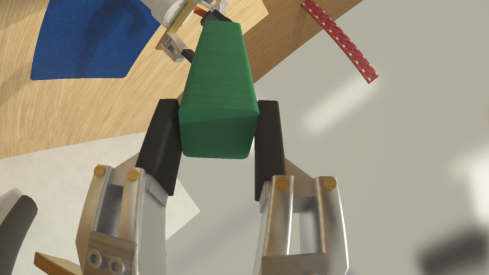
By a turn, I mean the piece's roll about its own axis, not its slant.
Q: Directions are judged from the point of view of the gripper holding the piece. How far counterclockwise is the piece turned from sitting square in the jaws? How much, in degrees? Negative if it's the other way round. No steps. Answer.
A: -8.0
